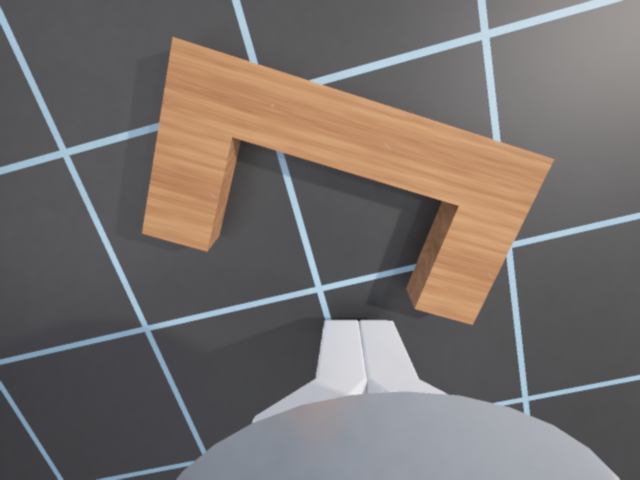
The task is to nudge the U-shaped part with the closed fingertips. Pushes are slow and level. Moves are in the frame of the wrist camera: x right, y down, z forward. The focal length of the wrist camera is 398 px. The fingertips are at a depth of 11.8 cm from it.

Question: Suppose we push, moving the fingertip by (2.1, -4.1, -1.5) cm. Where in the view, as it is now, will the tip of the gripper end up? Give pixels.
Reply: (444, 210)

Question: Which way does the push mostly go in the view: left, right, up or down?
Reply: up

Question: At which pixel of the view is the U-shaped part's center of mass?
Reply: (346, 171)

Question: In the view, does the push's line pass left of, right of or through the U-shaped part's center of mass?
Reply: Right of it

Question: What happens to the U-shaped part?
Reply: It slides, and turns counterclockwise by about 20° (seen from above).
